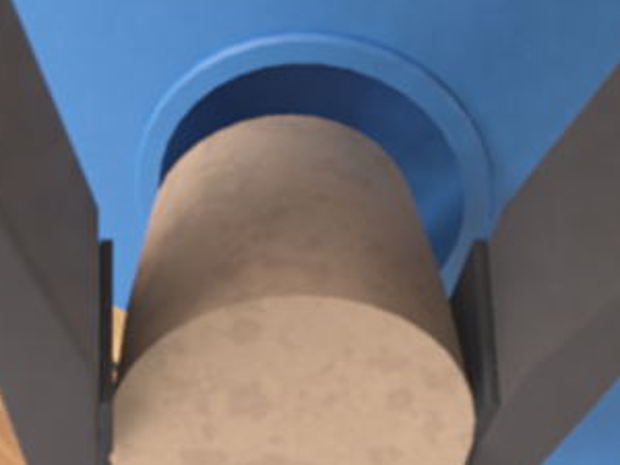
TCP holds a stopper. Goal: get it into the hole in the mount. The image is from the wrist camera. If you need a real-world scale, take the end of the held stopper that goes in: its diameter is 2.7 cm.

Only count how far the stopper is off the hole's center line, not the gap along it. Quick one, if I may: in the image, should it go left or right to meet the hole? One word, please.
right

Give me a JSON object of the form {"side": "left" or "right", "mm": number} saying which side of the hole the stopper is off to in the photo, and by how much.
{"side": "left", "mm": 2}

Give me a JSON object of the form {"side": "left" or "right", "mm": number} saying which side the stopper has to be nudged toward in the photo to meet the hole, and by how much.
{"side": "right", "mm": 2}

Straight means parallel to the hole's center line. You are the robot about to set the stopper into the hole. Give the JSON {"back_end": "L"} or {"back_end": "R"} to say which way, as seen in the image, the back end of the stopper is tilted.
{"back_end": "R"}

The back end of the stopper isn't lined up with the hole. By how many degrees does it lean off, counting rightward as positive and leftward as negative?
+10°

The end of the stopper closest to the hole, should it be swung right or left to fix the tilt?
It should be swung right.

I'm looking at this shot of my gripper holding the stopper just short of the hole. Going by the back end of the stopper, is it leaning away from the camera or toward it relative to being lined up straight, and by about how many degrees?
Toward the camera, 2°

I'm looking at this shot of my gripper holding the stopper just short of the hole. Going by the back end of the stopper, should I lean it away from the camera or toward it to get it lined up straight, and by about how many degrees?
Away from the camera, 2°
